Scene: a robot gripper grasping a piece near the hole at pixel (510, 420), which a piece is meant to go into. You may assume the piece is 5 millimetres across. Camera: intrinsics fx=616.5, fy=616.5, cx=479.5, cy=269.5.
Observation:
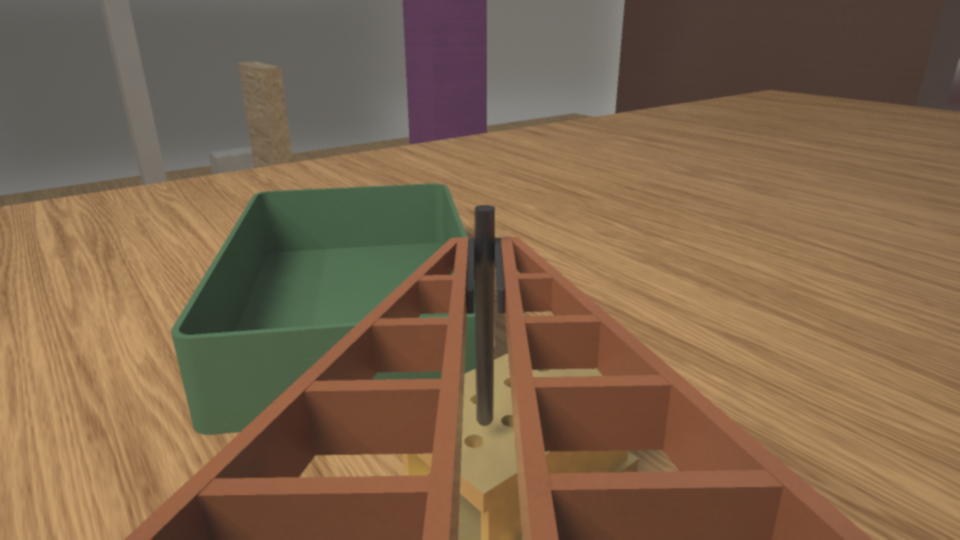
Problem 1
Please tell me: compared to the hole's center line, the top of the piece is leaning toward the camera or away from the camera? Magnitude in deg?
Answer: 0 degrees
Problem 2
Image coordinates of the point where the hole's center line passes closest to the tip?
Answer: (510, 407)
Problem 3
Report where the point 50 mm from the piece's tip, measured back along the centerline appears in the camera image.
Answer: (484, 260)
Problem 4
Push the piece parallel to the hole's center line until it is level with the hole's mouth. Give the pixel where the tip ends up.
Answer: (484, 437)
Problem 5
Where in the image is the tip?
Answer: (484, 424)
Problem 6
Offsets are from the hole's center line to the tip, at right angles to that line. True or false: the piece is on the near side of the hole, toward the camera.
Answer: True
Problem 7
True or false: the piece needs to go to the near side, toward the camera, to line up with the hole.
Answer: False
